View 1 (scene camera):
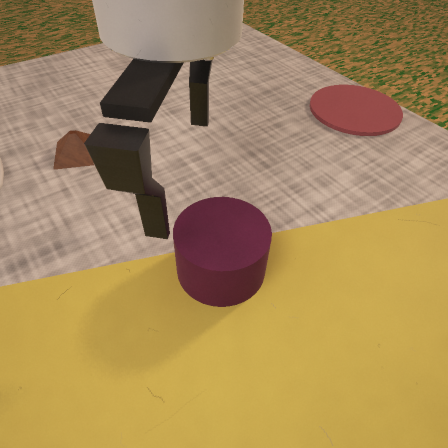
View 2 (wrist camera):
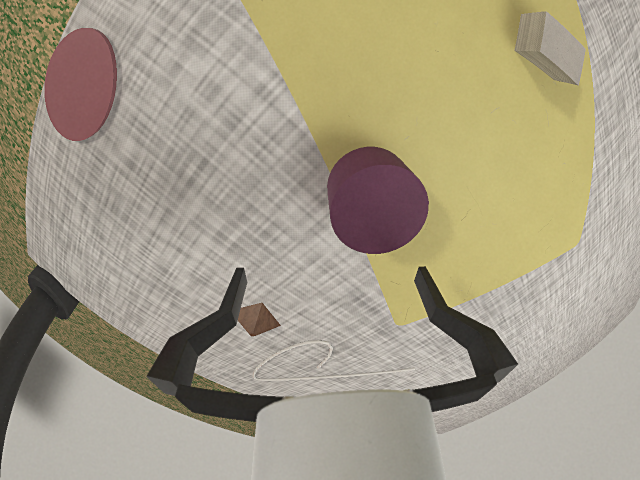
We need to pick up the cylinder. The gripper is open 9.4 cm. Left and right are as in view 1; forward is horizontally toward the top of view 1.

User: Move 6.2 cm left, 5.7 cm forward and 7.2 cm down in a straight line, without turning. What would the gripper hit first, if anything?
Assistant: The table
